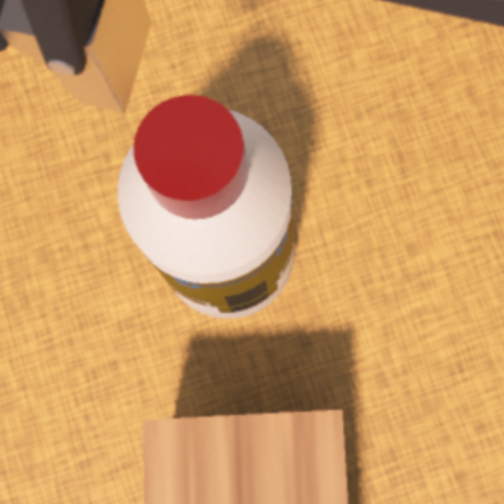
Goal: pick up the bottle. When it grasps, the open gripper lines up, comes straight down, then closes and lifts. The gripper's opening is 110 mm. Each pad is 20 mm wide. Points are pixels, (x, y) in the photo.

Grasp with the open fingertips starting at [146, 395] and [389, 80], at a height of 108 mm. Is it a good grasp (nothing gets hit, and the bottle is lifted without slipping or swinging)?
No
